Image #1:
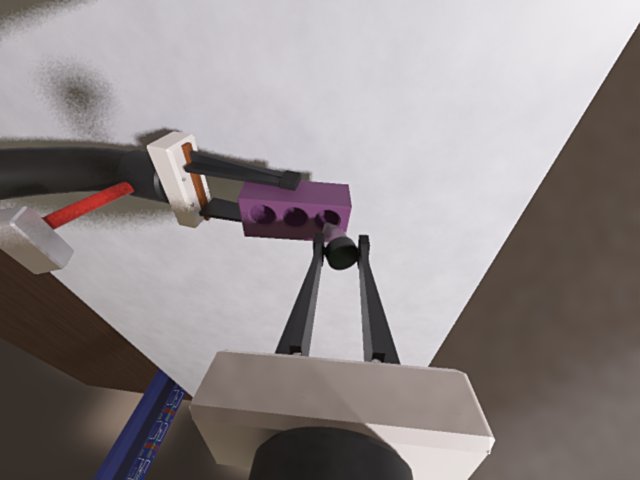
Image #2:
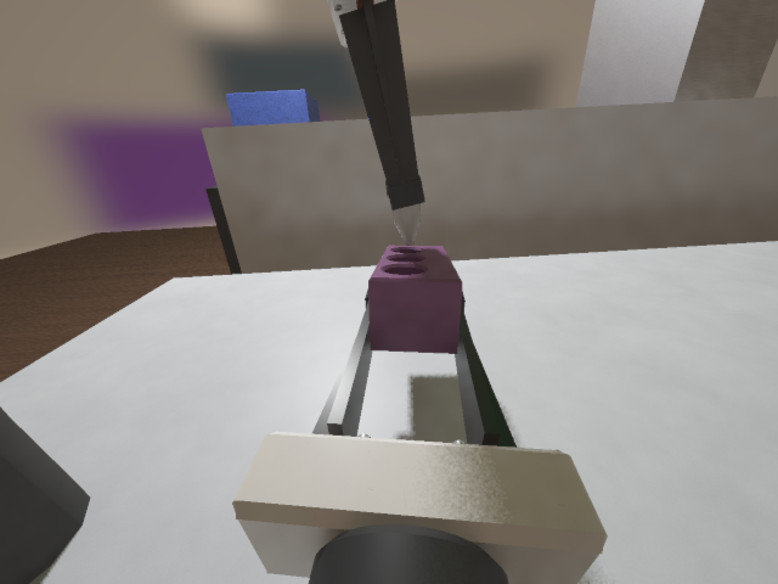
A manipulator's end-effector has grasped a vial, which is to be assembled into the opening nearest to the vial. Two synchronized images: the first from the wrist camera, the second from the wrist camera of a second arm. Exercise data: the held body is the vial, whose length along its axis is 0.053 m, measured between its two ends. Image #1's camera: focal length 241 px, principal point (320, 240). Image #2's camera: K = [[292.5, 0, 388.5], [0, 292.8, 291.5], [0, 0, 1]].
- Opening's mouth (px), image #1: (326, 221)
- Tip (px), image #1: (326, 225)
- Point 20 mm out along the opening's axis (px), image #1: (327, 234)
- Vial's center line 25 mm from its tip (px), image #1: (334, 239)
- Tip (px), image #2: (410, 244)
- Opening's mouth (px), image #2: (407, 249)
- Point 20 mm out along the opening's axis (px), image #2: (407, 225)
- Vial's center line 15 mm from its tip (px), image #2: (408, 226)
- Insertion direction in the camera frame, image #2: [0.01, 0.95, 0.31]
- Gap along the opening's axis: 4.0 mm
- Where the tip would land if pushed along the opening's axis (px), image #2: (410, 249)
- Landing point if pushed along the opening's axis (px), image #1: (326, 222)

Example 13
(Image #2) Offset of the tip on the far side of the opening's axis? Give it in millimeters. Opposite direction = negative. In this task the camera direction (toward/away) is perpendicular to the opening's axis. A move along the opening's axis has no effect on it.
0.2

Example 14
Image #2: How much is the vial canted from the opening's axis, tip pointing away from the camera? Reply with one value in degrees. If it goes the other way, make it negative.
-15

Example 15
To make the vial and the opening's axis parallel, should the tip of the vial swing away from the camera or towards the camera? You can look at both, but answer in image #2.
Away

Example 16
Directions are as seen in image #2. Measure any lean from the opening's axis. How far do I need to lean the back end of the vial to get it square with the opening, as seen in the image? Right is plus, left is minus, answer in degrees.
7°

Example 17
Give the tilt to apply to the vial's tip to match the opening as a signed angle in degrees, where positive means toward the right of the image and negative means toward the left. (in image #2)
-7°

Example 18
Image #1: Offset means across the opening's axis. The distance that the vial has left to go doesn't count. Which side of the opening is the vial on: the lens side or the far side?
the far side

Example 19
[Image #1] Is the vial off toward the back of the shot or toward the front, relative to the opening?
Toward the back
